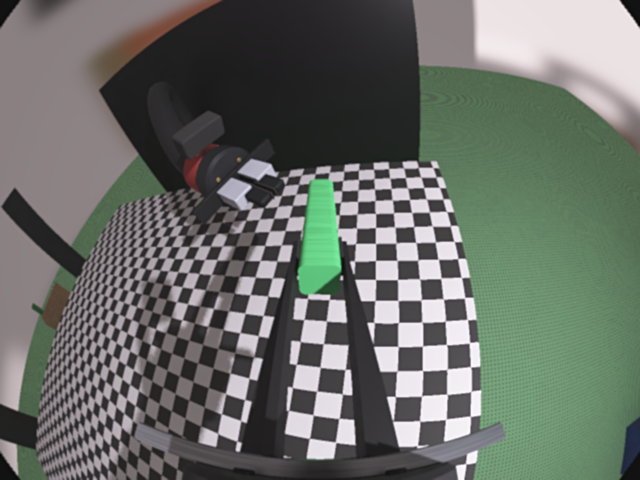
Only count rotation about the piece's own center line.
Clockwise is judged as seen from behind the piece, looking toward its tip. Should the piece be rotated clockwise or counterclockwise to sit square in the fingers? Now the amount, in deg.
0°
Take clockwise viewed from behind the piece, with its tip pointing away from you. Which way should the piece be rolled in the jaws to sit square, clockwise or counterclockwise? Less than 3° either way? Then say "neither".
neither
